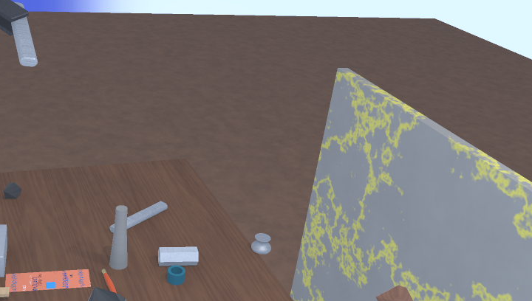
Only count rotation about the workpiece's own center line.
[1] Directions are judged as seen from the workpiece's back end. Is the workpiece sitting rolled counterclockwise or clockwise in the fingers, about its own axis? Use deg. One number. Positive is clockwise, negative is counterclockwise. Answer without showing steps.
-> -8

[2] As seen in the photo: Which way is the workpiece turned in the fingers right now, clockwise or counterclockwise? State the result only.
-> clockwise

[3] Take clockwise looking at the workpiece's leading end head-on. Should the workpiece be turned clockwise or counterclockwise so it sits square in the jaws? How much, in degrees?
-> counterclockwise, 8 deg
